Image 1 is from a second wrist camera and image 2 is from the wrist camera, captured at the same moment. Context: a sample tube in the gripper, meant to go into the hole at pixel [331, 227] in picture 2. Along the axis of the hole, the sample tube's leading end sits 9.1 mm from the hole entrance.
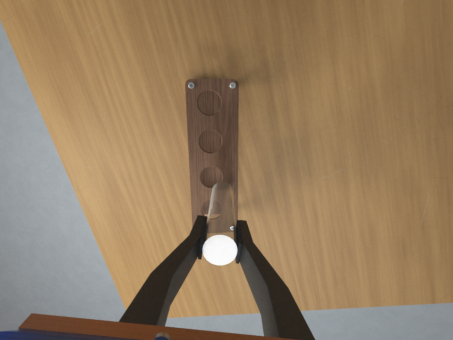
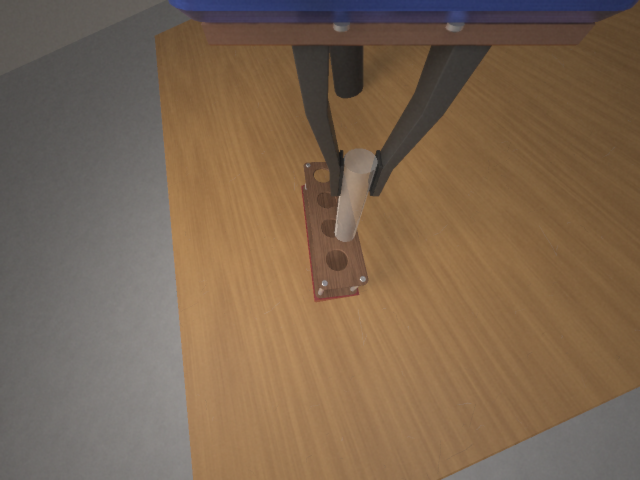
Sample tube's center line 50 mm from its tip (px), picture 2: (351,204)
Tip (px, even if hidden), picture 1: (222,191)
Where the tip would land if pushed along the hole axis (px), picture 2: (343,236)
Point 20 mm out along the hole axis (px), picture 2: (334,217)

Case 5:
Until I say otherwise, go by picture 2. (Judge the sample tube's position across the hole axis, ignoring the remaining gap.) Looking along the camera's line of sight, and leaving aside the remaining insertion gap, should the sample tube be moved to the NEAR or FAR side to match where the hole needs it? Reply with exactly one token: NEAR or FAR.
FAR

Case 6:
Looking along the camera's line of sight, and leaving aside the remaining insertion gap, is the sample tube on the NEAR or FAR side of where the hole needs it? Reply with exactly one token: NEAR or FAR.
NEAR
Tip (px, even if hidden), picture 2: (344,233)
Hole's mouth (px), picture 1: (211,177)
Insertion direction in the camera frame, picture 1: [-0.10, -0.28, 0.95]
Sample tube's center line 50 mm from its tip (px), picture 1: (221,214)
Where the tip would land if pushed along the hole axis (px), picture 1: (221,187)
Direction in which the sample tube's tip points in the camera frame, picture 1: [0.00, -0.27, 0.96]
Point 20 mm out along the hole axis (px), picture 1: (212,184)

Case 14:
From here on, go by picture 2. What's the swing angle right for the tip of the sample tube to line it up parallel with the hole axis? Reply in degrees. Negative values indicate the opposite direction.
-5

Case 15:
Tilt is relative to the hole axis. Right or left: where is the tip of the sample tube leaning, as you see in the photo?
right
